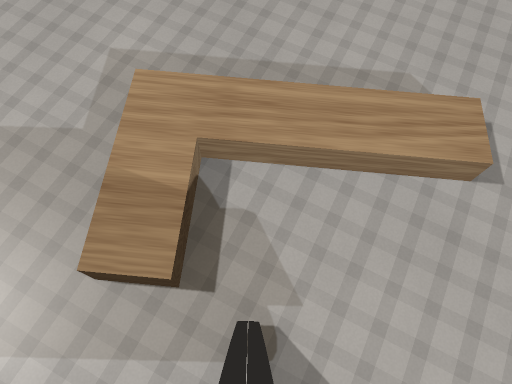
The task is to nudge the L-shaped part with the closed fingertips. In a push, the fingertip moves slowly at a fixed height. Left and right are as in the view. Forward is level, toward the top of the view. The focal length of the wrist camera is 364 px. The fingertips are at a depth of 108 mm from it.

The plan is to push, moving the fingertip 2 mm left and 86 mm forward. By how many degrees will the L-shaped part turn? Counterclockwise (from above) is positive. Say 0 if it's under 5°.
-18

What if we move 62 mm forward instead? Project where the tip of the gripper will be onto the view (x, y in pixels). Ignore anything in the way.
(249, 148)
